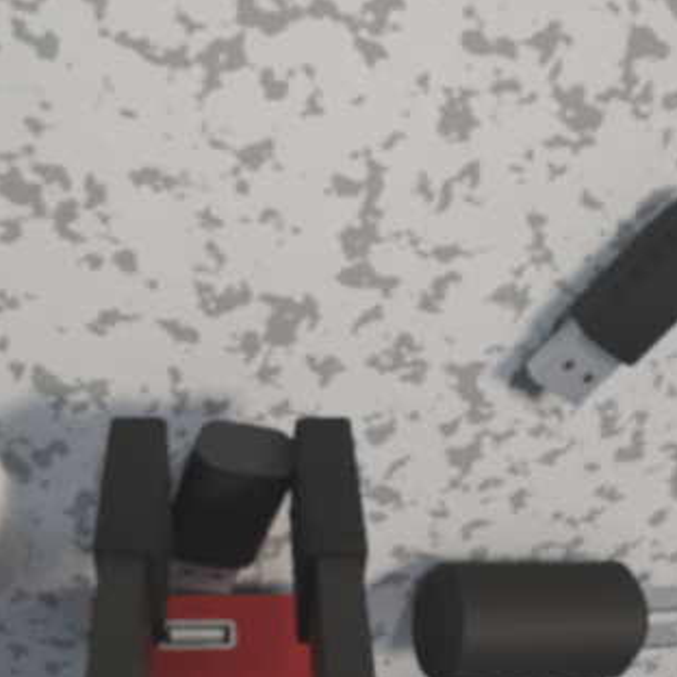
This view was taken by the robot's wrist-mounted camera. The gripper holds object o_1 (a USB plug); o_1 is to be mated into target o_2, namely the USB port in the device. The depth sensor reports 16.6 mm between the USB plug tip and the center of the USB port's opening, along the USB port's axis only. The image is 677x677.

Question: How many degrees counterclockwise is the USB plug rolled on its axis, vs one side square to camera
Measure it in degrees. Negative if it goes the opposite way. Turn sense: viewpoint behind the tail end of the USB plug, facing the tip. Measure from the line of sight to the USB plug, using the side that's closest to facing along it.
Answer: 16.0
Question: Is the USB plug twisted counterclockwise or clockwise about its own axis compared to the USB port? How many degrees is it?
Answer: Clockwise, 2.4°
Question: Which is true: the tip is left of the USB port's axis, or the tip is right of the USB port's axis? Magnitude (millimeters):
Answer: 0.0 mm
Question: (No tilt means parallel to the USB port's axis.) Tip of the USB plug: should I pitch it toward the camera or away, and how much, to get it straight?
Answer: Toward, 9.9°
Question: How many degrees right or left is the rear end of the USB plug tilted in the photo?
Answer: 11.4° right.
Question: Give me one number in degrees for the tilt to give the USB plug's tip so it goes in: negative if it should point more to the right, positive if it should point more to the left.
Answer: -11.4°
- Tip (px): x=196, y=579
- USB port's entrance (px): x=197, y=634
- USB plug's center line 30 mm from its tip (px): x=234, y=481
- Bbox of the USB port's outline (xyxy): [163, 623, 231, 645]
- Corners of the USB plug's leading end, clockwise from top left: x=162, y=563, x=230, y=572, x=229, y=594, x=161, y=585
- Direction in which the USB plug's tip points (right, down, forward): [-0.22, 0.75, 0.62]
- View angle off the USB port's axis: 36.6°
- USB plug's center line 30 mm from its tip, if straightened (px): x=194, y=453
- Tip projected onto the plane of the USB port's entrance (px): x=196, y=635
